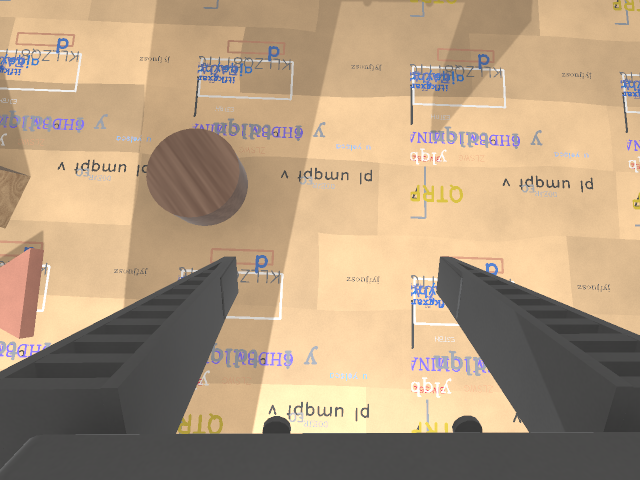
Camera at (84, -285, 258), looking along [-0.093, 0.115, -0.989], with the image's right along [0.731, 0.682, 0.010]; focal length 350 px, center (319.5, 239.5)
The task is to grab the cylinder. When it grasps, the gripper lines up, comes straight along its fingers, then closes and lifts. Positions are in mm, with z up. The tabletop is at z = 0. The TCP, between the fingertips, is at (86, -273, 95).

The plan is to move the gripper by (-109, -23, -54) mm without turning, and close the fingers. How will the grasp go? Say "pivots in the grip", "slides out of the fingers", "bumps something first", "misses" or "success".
misses

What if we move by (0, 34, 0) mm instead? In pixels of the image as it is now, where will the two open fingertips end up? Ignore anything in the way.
(287, 222) and (483, 223)

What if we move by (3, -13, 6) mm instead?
(218, 300) and (428, 300)

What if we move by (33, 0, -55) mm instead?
(296, 316) and (448, 316)

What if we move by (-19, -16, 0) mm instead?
(184, 271) and (385, 271)

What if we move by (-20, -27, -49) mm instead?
(199, 288) and (354, 288)

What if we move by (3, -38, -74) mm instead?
(225, 325) and (366, 325)

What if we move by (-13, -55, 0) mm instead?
(128, 345) and (336, 345)

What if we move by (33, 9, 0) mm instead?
(301, 309) and (503, 309)
